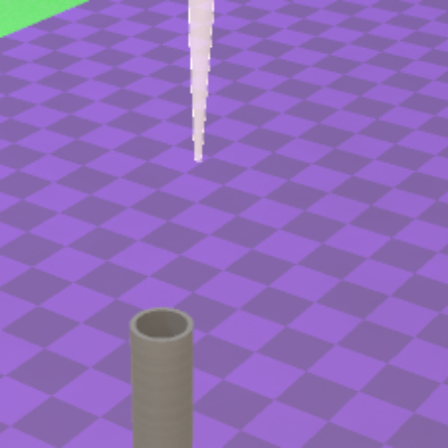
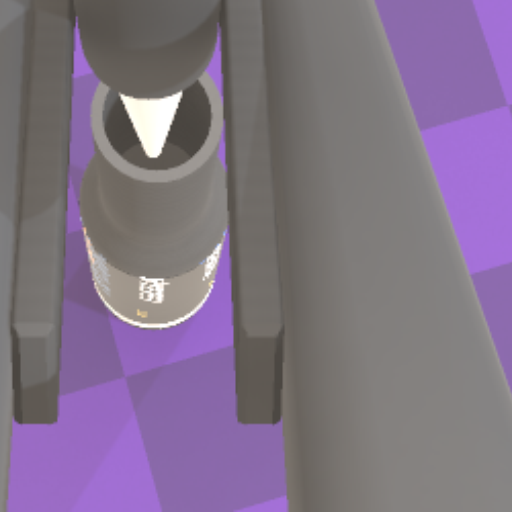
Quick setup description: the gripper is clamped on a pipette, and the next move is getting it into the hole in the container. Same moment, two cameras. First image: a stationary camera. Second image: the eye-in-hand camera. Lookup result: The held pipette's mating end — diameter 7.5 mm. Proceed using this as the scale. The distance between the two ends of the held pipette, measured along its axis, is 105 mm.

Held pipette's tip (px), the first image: (198, 160)
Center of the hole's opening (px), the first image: (161, 324)
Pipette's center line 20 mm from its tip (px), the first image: (199, 72)
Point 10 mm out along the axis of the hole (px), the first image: (161, 287)
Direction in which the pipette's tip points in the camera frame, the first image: [-0.02, 0.82, 0.58]
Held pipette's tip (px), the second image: (153, 149)
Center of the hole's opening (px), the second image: (157, 115)
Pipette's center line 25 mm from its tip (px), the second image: (151, 104)
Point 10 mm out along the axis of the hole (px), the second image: (157, 99)
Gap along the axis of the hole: 38.8 mm
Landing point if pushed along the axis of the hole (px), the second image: (152, 206)
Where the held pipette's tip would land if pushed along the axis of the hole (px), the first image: (196, 310)
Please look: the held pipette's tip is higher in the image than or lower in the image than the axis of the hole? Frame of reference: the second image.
Lower
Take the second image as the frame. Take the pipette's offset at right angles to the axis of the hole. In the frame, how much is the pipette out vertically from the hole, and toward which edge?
10.0 mm, toward the bottom edge
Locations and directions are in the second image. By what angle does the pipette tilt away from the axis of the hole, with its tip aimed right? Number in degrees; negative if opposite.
0
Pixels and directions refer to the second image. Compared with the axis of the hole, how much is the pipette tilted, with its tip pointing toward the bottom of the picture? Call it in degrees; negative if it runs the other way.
0
